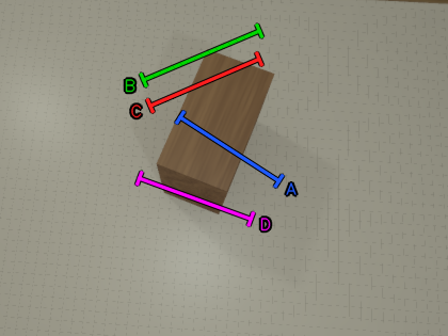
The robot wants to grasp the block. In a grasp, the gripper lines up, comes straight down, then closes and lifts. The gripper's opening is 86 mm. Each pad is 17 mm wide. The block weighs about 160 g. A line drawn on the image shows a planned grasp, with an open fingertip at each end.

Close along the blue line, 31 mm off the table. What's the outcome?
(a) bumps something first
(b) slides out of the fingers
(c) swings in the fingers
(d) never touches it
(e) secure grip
e
